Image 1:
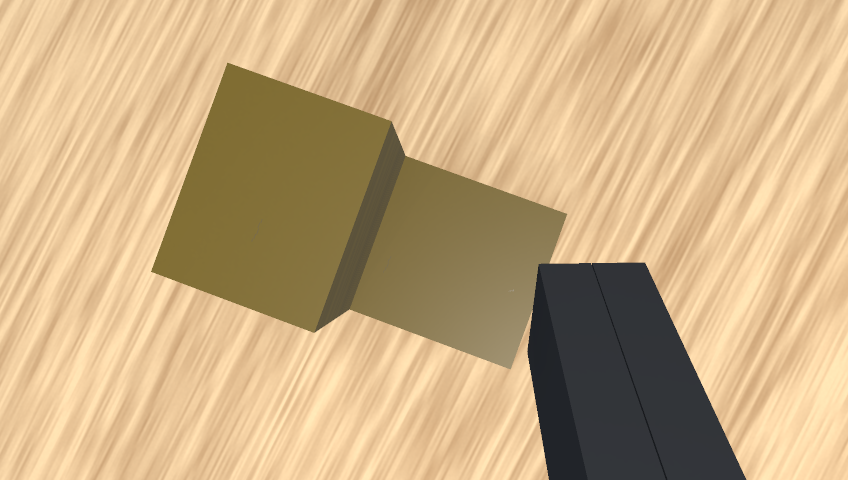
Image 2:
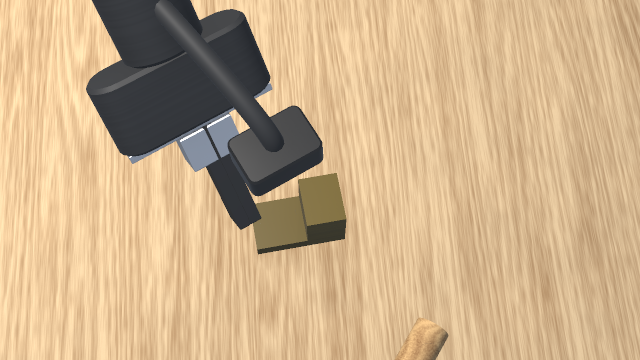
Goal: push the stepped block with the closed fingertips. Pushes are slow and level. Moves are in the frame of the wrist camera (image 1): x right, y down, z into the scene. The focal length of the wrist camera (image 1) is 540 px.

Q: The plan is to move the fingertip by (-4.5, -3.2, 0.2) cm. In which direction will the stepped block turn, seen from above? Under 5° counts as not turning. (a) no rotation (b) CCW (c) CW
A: b

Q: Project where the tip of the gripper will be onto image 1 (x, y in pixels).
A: (348, 140)

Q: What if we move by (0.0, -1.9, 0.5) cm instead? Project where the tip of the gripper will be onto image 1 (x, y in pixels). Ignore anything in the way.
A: (573, 210)
